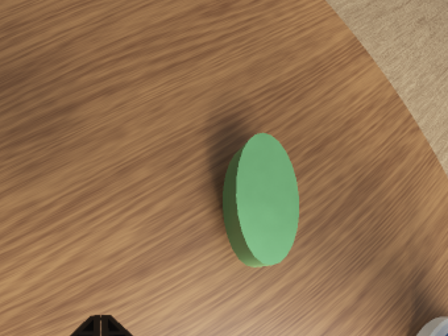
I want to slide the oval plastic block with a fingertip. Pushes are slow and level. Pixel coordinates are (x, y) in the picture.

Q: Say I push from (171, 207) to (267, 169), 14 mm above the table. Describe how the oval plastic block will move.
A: It slides, and turns clockwise by about 30° (seen from above).
